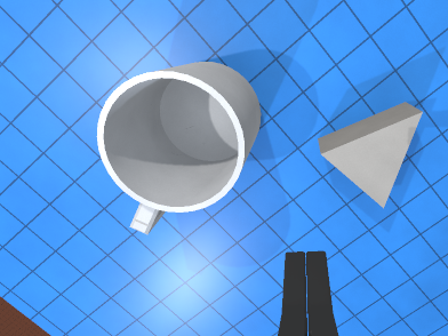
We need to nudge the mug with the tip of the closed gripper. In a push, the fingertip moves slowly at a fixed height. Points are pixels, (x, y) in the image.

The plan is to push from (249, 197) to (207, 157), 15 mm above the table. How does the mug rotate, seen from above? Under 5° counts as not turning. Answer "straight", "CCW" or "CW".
CW
